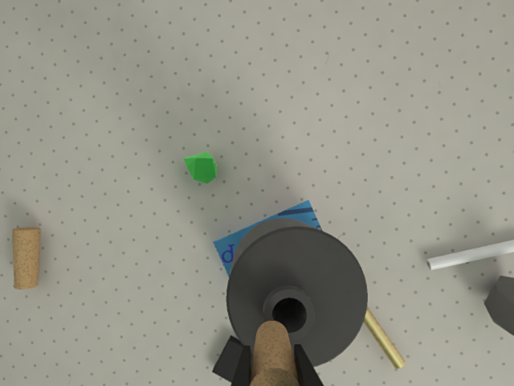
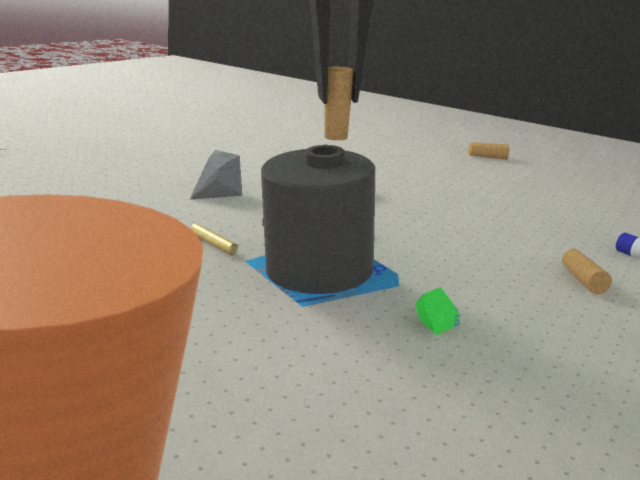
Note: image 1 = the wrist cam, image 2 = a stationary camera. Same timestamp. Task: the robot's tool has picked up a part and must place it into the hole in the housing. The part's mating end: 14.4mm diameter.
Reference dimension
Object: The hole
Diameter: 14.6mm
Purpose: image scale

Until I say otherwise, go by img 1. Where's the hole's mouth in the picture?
(289, 315)
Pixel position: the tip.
(272, 336)
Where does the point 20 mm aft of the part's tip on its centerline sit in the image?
(273, 362)
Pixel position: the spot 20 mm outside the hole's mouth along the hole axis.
(296, 334)
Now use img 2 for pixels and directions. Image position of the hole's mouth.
(324, 150)
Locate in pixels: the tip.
(336, 137)
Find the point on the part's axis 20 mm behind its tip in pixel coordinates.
(337, 101)
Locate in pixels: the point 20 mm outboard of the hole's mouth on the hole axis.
(324, 115)
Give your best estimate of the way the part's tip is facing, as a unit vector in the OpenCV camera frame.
[-0.03, 0.92, 0.39]
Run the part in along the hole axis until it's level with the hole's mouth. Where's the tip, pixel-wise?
(336, 146)
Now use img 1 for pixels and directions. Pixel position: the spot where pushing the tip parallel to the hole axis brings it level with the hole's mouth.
(271, 331)
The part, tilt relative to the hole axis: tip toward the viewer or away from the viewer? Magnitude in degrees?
1 degree toward
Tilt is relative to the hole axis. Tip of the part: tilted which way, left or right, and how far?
4° to the right
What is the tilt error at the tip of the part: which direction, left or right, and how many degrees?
Right, 4°
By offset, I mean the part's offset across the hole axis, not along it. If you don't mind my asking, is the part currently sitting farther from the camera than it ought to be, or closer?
farther
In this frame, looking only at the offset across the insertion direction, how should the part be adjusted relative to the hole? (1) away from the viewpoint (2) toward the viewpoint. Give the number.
2
